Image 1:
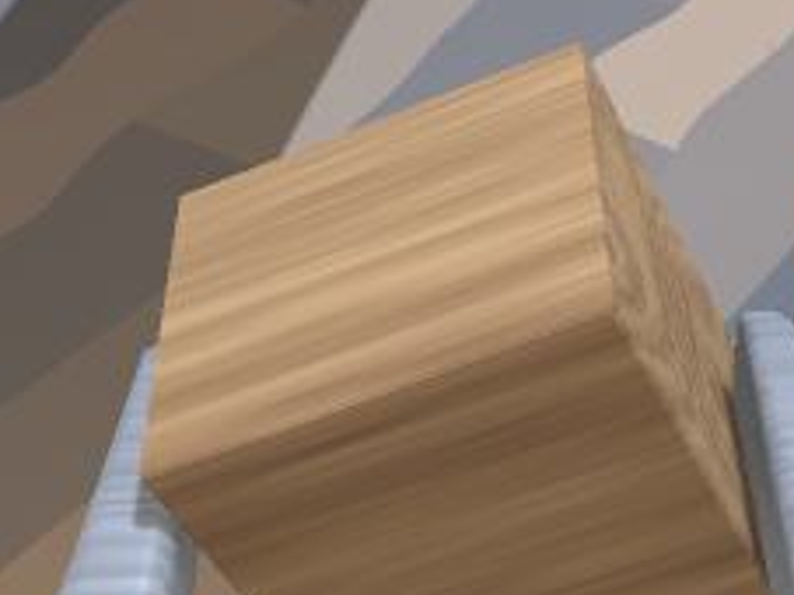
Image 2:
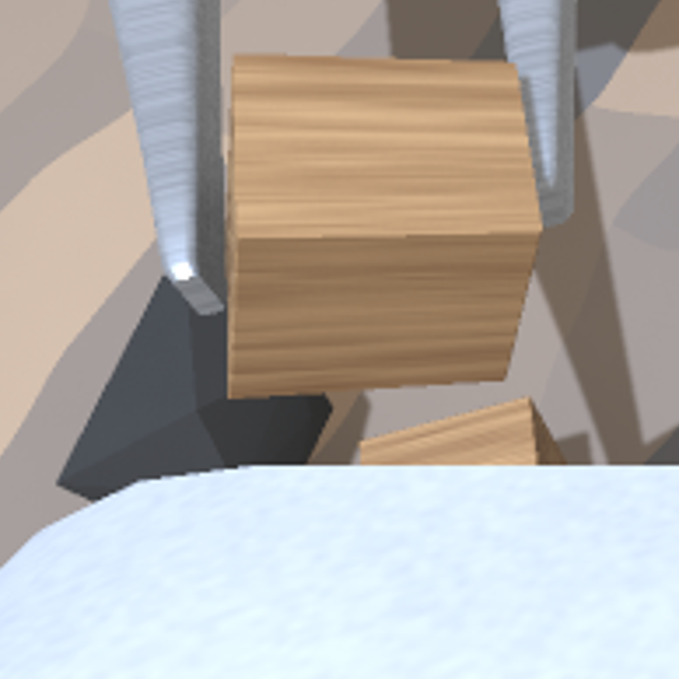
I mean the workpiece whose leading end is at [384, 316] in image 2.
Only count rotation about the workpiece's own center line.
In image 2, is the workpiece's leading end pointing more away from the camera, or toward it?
toward

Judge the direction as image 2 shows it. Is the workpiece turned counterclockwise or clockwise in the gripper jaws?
clockwise

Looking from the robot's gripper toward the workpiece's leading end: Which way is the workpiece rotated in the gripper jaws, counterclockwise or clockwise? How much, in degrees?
23° counterclockwise

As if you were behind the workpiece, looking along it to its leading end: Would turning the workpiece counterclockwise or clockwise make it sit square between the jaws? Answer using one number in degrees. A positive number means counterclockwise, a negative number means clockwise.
-23

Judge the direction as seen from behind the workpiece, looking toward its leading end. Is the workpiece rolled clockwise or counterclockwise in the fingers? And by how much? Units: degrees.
23° counterclockwise
